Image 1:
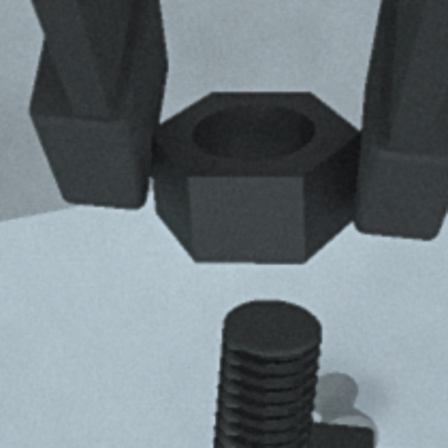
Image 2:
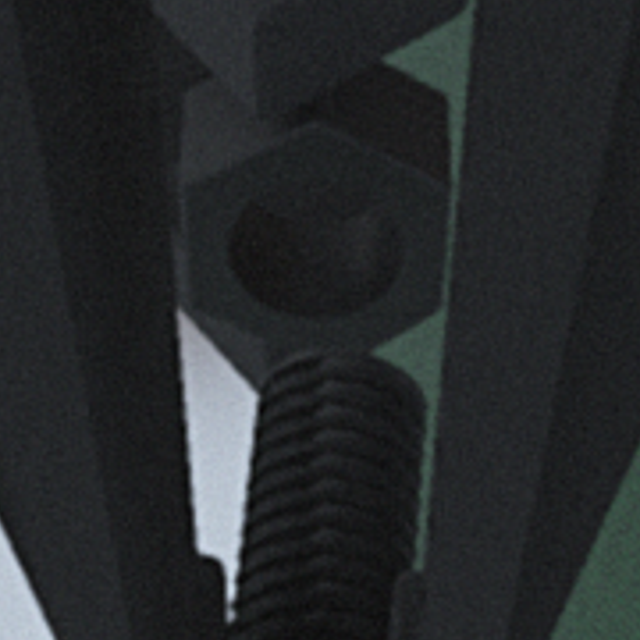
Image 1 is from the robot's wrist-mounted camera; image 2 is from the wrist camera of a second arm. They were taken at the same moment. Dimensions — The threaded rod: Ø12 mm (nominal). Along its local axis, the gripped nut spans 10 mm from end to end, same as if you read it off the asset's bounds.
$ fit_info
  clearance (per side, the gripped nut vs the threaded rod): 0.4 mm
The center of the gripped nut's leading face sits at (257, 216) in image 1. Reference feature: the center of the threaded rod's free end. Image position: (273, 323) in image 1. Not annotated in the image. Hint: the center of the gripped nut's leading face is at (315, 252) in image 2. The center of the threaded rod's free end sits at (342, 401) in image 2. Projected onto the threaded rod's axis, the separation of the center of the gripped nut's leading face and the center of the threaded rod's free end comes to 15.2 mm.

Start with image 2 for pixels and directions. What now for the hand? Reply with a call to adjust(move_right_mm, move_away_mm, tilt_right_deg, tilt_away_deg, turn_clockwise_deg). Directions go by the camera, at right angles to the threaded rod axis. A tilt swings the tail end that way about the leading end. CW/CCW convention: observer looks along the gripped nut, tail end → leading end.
adjust(2.9, -2.9, 4, -7, 0)
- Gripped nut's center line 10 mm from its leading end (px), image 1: (253, 133)
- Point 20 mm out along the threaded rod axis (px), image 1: (288, 166)
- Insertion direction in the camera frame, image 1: [-0.09, 0.91, 0.41]
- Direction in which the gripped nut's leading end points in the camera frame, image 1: [0.02, 0.88, 0.48]
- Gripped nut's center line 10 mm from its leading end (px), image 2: (316, 159)
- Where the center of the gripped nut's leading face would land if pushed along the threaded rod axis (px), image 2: (297, 422)
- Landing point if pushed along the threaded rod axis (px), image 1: (247, 335)
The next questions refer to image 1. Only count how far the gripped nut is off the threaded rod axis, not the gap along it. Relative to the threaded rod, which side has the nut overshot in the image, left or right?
Left
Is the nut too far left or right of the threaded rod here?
left
